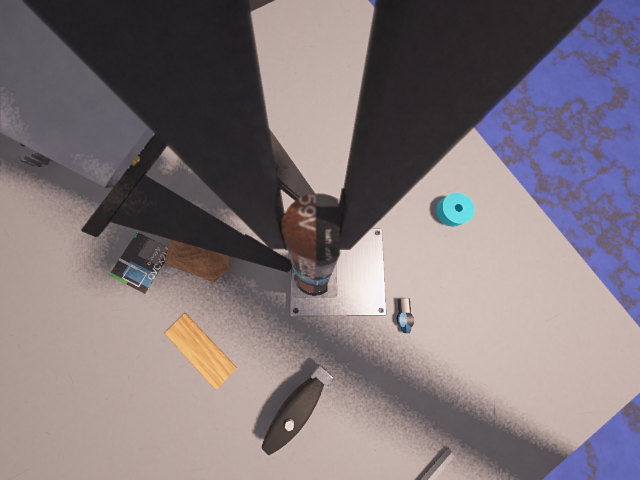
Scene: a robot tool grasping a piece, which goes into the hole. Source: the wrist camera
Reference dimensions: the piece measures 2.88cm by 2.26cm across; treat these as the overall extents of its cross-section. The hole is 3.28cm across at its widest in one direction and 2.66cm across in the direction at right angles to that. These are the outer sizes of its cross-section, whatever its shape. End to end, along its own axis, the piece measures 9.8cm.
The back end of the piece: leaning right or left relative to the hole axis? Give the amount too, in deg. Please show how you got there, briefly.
Bottom at (314, 274)
50 mm back along its center line: (315, 257)
If it were straight, that would be at (314, 270)
The difference has a component of 1.1 px right
At about 1.74 px/mm, that's 1.1 / 1.74 = 0.6 mm
Its back end leans asin(0.6 / 50) = 1° that way, so its bottom points left
Final answer: 1° right
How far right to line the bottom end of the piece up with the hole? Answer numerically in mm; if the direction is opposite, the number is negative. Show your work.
Bottom at (314, 274), hole at (314, 274)
Gap along the axis ≈ 2.9 mm
Pushed straight in, it lands at (314, 274)
Its miss has a component of 0.1 px left
Scale that way ≈ 1.27 px/mm
Offset = 0.1 / 1.27 = 0.1 mm
Final answer: 0.1
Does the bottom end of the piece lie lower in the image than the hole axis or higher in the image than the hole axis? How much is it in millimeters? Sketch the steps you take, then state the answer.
Bottom at (314, 274), hole at (314, 274)
Gap along the axis ≈ 2.9 mm
Pushed straight in, it lands at (314, 274)
Its miss has a component of 0.2 px toward the top of the picture
Scale that way ≈ 1.29 px/mm
Offset = 0.2 / 1.29 = 0.2 mm
Final answer: 0.2 mm higher
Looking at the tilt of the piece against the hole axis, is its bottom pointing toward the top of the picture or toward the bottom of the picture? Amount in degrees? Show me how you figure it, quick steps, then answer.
Bottom at (314, 274)
50 mm back along its center line: (315, 257)
If it were straight, that would be at (314, 270)
The difference has a component of 12.8 px toward the top of the picture
At about 1.74 px/mm, that's 12.8 / 1.74 = 7.4 mm
Its back end leans asin(7.4 / 50) = 9° that way, so its bottom points toward the bottom of the picture
Final answer: 9° down
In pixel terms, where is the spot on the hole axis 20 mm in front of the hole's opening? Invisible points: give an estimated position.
(314, 273)
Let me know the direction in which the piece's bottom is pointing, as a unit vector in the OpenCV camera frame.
[-0.04, 0.33, 0.94]
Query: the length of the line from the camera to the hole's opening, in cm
19.4 cm
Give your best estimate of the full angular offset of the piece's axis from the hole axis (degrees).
9
